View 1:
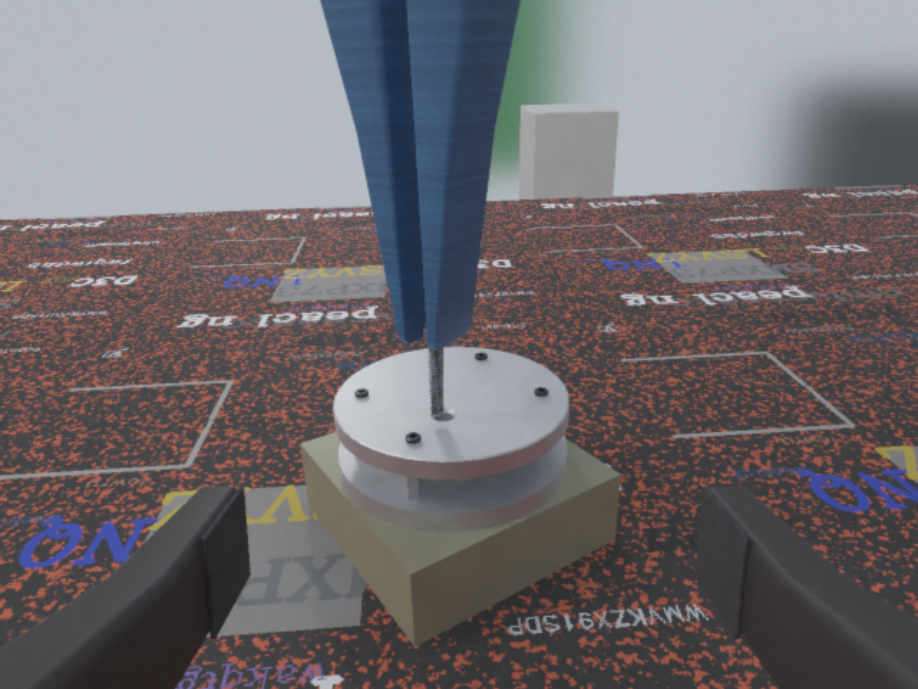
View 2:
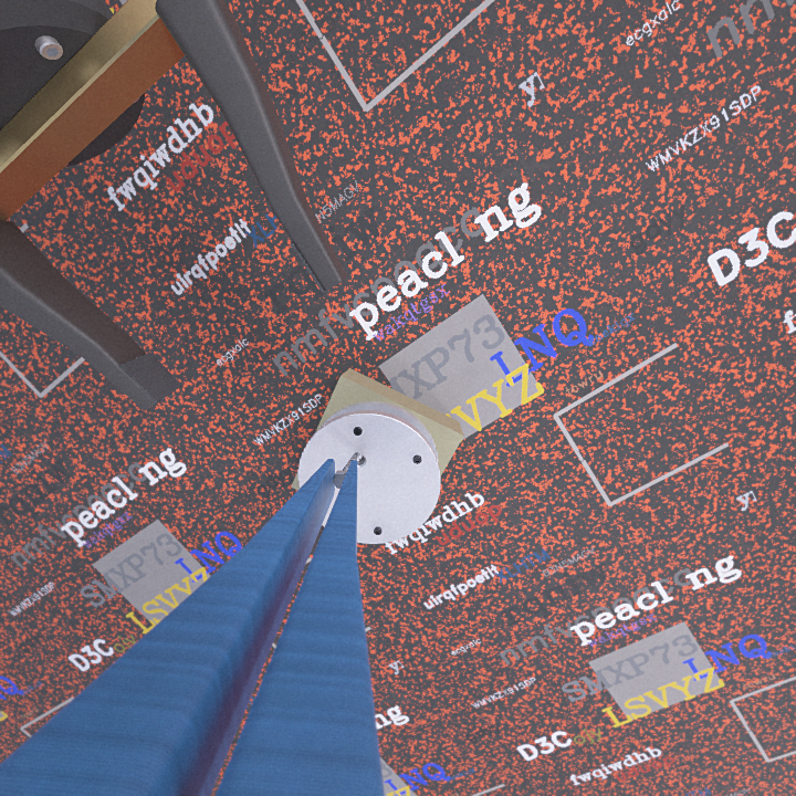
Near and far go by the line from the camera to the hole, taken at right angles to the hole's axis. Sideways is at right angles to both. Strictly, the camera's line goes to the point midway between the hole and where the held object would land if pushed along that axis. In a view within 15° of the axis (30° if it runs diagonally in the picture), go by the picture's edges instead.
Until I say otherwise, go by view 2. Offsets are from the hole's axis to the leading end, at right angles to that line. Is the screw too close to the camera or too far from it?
Too close
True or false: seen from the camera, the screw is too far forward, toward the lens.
True
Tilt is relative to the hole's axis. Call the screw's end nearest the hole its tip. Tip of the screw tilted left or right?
Right
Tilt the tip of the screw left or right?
Left
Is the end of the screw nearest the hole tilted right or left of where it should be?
right
